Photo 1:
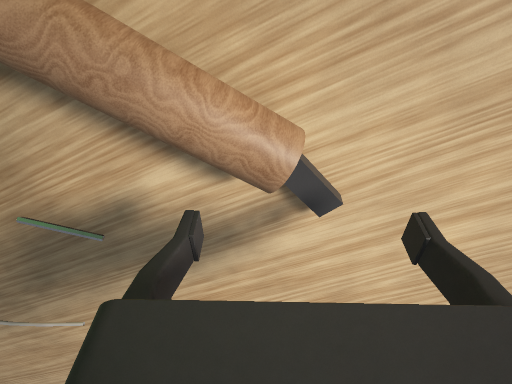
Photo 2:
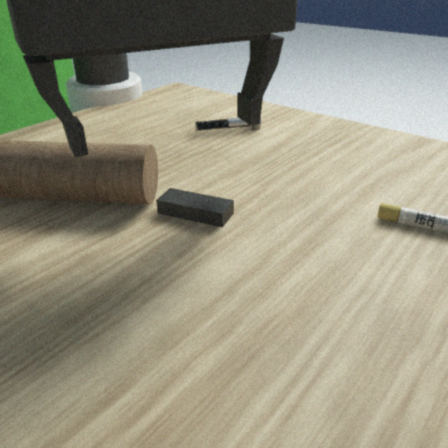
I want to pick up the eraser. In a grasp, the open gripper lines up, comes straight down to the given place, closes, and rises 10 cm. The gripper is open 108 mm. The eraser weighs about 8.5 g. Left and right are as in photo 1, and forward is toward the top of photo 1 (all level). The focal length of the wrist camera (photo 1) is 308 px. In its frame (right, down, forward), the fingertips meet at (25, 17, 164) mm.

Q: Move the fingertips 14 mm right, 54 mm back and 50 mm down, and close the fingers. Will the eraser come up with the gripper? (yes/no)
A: no
